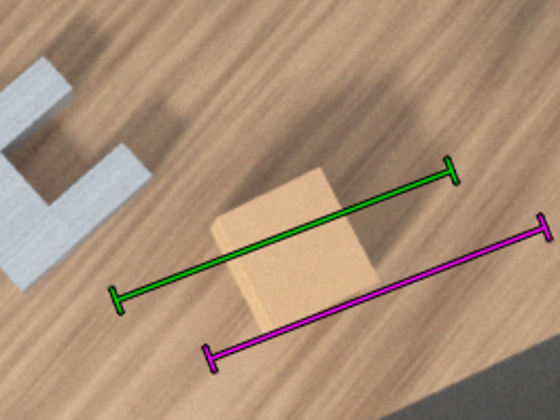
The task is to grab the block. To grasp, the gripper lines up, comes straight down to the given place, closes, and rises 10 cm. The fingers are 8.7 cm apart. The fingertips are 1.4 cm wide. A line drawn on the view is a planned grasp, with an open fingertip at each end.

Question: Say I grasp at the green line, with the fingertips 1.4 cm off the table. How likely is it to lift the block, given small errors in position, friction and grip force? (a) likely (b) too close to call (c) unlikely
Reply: a
